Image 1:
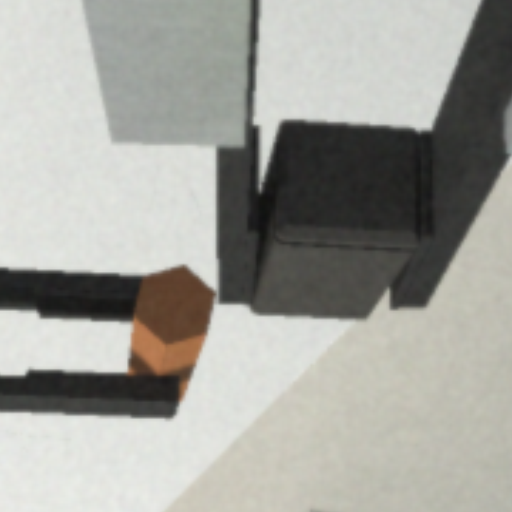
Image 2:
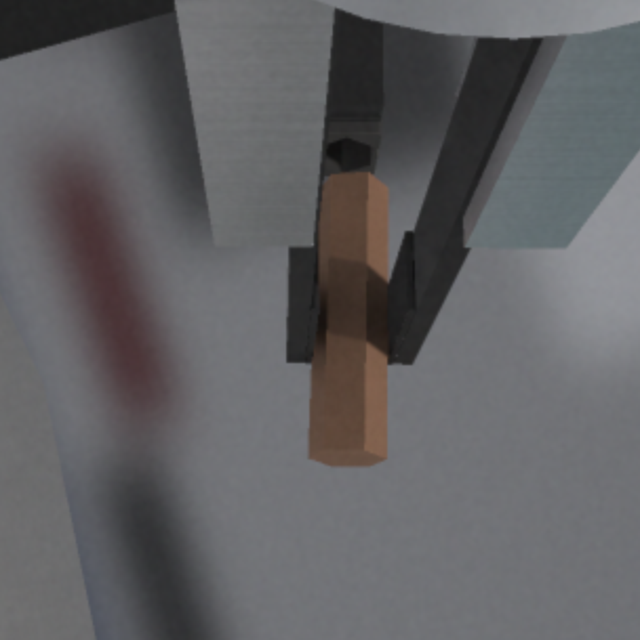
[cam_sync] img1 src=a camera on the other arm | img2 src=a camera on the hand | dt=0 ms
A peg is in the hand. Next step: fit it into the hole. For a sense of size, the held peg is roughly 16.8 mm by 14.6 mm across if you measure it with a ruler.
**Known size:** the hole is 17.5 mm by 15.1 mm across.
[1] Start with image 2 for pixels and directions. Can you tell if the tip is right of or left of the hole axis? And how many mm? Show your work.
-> Tip at (352, 190), hole at (344, 156)
Gap along the axis ≈ 23.8 mm
Pushed straight in, it lands at (351, 105)
Its miss has a component of 7.9 px right
Scale that way ≈ 3.89 px/mm
Offset = 7.9 / 3.89 = 2.0 mm
So: Right, 2.0 mm
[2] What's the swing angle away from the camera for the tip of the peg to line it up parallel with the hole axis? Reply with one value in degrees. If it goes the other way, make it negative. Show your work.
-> Tip at (352, 190)
50 mm back along its center line: (348, 388)
If it were straight, that would be at (355, 390)
The difference has a component of 1.7 px closer to the camera
At about 1.34 px/mm, that's 1.7 / 1.34 = 1.3 mm
Its rear end leans asin(1.3 / 50) = 1° that way, so its tip points farther from the camera
So: -1
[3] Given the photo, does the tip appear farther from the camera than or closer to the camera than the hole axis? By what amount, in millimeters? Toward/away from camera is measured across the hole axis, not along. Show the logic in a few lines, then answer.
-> Image 2: tip at (352, 190), hole at (344, 156)
Image 1: tip at (175, 304), hole at (309, 267)
Let g be the gap along the axis, d the offset away from image 2's camera, and s the offset to the right in image 2
s ≈ 2.0 mm
In image 2 it looks 7.9 mm out along the axis: 0.84 g + 0.54 d = 7.9
In image 1 it looks -20.4 mm across the axis (right is positive): 0.95 d + 0.31 s = -20.4
Solving: g = 23.6 mm, d = -22.1 mm
So: Closer, 22.1 mm
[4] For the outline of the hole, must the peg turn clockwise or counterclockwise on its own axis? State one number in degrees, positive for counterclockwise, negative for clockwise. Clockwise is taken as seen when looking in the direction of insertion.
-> +20
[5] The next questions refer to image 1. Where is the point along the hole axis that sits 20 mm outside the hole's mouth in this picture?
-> (292, 303)
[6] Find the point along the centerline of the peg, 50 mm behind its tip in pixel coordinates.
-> (161, 364)
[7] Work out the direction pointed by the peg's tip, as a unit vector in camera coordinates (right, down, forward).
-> [0.11, -0.26, -0.96]
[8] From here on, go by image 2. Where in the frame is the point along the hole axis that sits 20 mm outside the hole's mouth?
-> (344, 221)
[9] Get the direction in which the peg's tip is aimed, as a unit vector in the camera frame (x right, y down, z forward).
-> [0.06, -0.94, 0.32]
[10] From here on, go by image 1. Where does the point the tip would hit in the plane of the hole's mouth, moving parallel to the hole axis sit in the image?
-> (181, 261)
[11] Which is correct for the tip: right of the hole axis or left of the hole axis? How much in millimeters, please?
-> Left, 21.5 mm
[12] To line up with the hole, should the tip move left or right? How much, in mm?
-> Right, 21.5 mm
